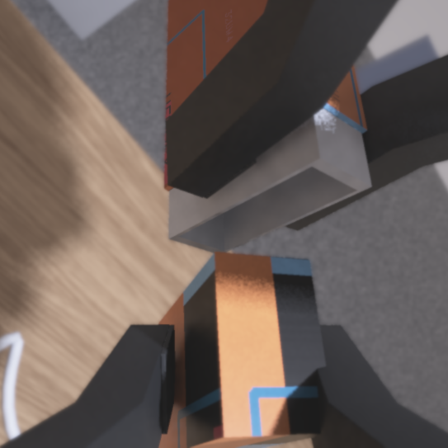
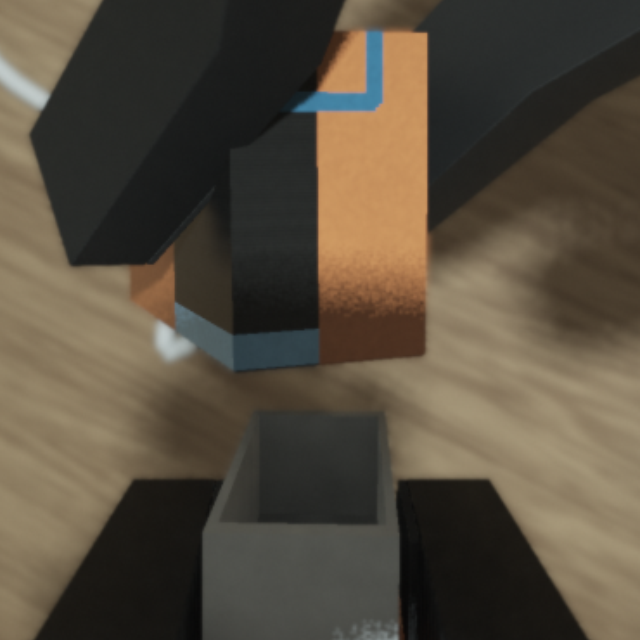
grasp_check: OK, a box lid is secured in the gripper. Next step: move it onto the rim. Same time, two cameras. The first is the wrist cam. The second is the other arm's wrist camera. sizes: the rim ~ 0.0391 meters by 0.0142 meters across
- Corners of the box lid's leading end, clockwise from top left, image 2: (130, 302), (272, 293), (426, 357), (233, 374)
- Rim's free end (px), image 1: (261, 215)
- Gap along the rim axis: 9.3 mm
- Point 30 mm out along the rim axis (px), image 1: (274, 382)
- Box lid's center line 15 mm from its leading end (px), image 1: (228, 367)
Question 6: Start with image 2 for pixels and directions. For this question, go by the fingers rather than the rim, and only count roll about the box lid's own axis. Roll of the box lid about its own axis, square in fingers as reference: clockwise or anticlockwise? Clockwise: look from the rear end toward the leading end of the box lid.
Clockwise
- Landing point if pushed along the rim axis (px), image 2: (256, 412)
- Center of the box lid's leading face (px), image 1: (223, 294)
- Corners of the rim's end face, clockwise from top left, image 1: (168, 239), (320, 158), (371, 186), (220, 255)
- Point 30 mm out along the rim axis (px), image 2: (313, 124)
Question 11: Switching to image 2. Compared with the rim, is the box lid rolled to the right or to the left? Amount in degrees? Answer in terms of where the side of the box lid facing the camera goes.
23.4 degrees right
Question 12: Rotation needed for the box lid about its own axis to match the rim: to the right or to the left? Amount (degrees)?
23.4 degrees left
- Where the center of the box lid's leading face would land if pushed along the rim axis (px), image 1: (222, 253)
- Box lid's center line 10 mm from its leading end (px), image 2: (255, 232)
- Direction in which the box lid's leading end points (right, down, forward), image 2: [0.01, 1.00, 0.10]
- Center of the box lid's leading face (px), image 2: (256, 326)
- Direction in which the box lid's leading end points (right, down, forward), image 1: [-0.06, -0.88, 0.48]
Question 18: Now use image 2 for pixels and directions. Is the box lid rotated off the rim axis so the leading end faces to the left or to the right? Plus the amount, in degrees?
0.7 degrees right
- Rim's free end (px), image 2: (311, 460)
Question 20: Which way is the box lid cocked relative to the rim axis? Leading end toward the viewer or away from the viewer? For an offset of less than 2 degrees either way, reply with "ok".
ok
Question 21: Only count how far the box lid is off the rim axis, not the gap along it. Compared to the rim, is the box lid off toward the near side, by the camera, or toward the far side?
Toward the far side, 18.7 mm.
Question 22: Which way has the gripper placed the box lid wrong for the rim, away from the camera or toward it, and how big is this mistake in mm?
Away from the camera, 18.7 mm.
